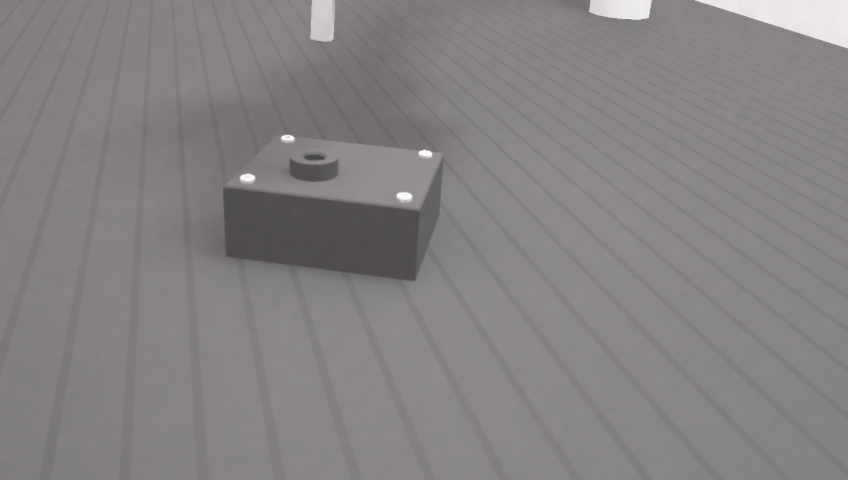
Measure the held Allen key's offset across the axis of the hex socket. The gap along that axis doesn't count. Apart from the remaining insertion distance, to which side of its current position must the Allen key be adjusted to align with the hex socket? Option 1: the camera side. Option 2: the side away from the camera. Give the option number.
1
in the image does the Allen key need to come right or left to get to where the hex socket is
left
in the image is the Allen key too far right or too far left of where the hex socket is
too far right
